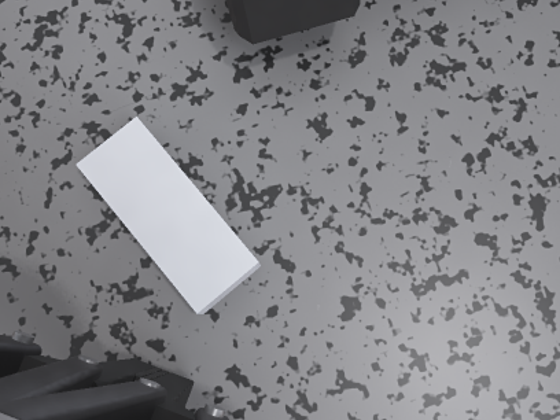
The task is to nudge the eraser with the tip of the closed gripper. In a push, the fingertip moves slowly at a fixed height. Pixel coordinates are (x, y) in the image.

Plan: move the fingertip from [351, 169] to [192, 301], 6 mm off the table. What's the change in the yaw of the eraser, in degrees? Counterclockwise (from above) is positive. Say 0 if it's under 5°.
-48
